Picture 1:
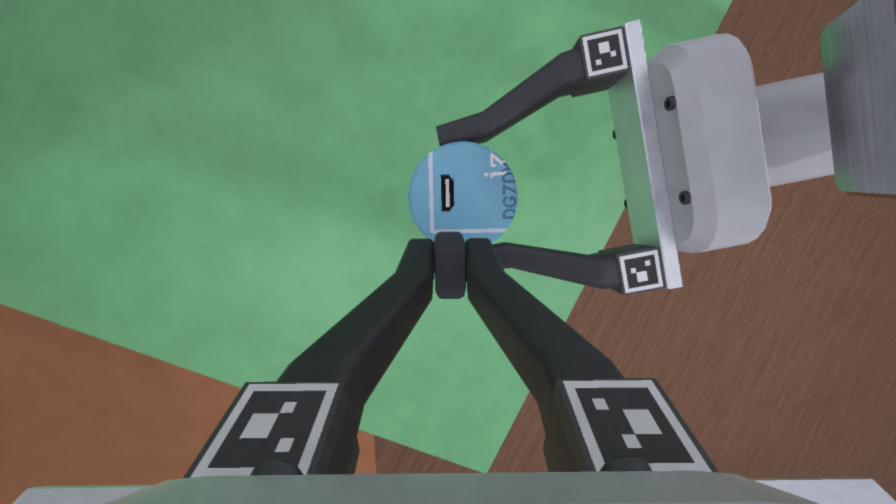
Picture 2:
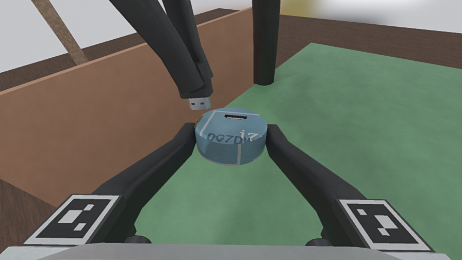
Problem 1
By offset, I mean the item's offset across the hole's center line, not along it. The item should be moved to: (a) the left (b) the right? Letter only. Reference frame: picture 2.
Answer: b
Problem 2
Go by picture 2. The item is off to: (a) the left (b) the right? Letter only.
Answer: a
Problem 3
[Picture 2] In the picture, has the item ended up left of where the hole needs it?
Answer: Yes
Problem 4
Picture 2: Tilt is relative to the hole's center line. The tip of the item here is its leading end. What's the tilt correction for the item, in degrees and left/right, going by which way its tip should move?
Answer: 8° left
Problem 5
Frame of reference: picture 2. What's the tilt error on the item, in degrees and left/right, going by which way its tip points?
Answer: 8° right
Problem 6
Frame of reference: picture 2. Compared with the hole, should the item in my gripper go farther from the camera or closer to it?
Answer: It should go closer to the camera.
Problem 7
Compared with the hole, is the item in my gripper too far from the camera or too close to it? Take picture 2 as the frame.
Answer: It's too far from the camera.
